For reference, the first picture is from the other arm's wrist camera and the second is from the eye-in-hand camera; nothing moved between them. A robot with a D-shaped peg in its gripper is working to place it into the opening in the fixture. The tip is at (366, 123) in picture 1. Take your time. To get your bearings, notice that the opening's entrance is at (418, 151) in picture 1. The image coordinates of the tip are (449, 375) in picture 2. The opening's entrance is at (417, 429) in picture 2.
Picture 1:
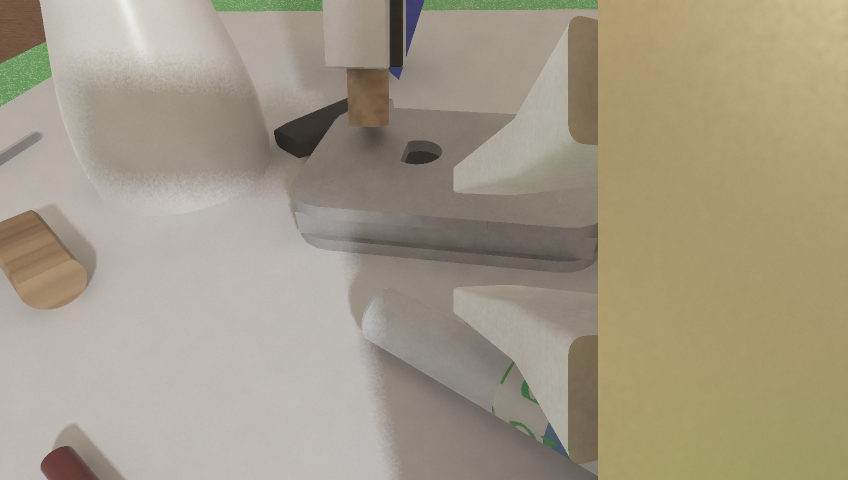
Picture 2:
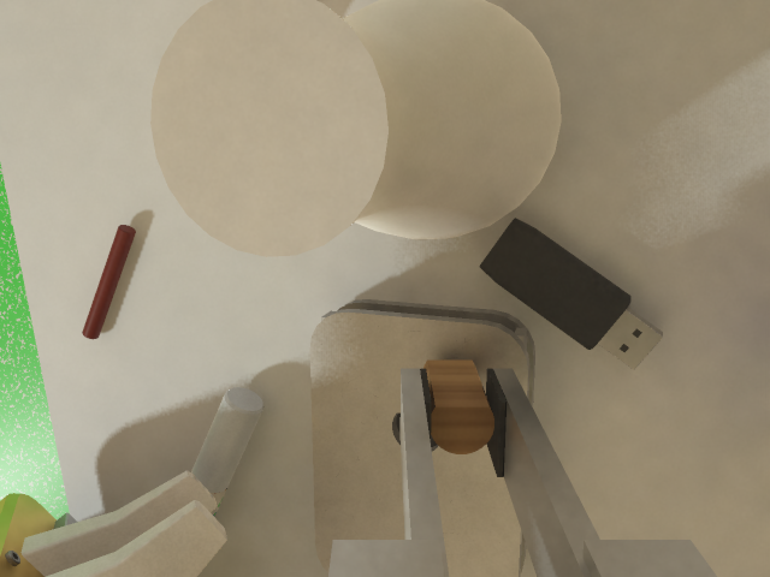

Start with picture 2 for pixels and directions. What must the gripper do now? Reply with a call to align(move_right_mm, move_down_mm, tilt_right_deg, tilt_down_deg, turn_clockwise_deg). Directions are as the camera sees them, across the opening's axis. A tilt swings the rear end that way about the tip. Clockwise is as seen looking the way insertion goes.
align(-9.9, 19.0, -19, 1, 0)
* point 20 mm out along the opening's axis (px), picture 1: (415, 90)
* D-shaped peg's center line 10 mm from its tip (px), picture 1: (365, 92)
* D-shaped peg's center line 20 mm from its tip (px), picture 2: (456, 402)
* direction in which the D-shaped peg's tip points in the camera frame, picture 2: [0.00, -0.22, 0.97]
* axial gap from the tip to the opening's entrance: 3.5 mm
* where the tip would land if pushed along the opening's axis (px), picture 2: (452, 370)
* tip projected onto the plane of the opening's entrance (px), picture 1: (367, 133)

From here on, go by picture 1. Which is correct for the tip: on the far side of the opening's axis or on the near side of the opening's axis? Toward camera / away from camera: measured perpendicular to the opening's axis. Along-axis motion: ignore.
far side

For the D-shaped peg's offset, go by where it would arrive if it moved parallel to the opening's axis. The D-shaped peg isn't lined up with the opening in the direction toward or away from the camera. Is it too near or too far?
Too far
